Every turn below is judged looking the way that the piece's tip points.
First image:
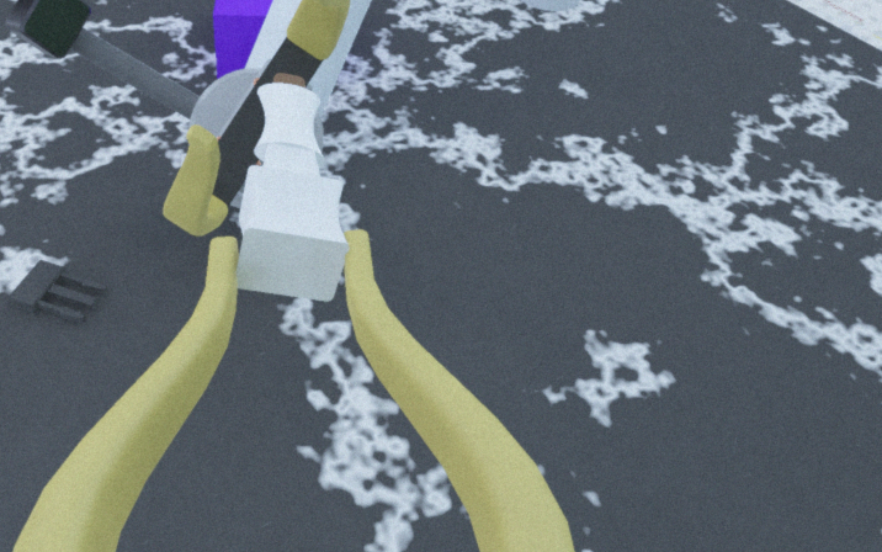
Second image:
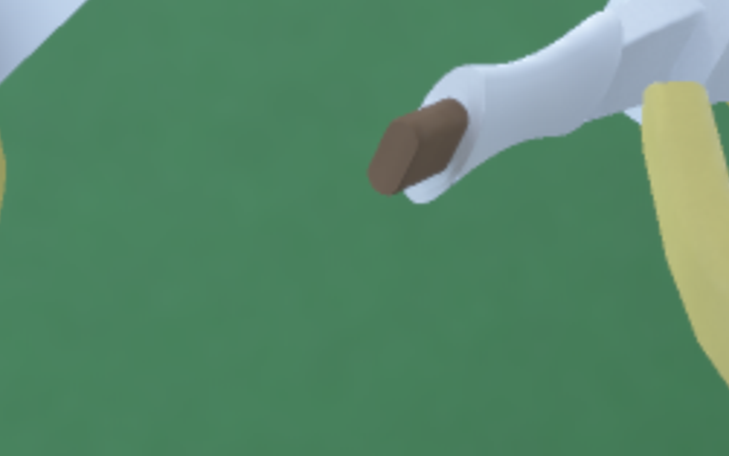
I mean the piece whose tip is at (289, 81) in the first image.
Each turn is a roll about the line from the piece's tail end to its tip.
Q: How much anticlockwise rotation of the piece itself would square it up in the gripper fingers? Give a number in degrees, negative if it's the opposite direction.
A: 15
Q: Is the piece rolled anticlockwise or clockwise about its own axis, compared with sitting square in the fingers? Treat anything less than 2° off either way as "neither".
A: Clockwise
